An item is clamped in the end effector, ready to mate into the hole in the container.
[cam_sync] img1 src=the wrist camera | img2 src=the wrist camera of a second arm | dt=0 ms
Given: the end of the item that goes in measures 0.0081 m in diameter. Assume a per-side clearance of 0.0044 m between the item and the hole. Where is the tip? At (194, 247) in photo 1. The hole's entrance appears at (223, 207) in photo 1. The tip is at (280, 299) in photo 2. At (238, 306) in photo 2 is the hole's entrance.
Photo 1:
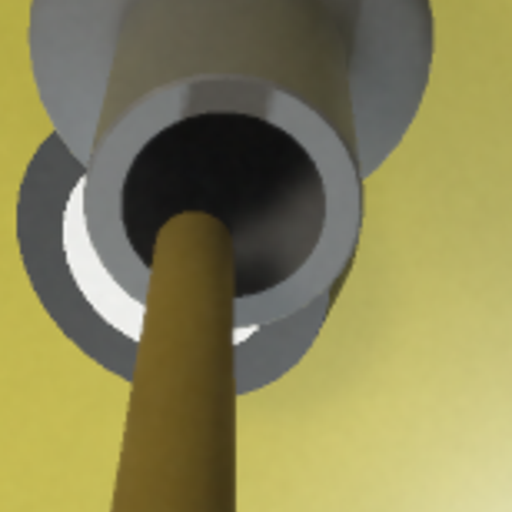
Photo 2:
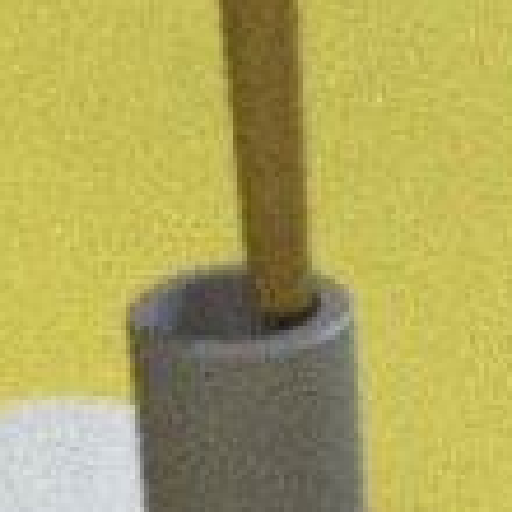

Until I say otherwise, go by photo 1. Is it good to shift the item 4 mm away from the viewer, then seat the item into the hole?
Not yet. That move goes the wrong way. Move the item 4 mm toward the viewer. Then push it straight in.
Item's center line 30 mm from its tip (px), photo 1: (177, 466)
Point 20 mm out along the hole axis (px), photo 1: (217, 334)
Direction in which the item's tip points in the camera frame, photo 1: [0.00, -0.33, 0.95]
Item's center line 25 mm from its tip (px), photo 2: (263, 67)
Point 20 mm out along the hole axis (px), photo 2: (224, 122)
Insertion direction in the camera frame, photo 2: [0.11, 0.95, 0.29]
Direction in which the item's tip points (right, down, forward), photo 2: [0.11, 0.95, 0.29]
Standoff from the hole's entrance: 0 mm
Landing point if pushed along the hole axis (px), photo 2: (280, 301)
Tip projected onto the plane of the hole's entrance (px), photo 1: (194, 246)
